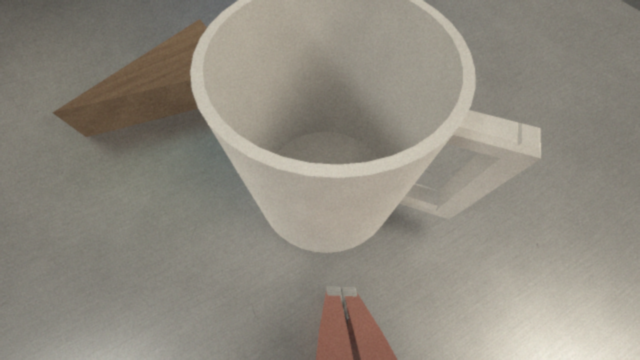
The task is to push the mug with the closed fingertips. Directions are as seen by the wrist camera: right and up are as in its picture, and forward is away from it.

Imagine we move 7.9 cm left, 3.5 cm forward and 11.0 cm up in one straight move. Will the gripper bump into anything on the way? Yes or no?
Yes
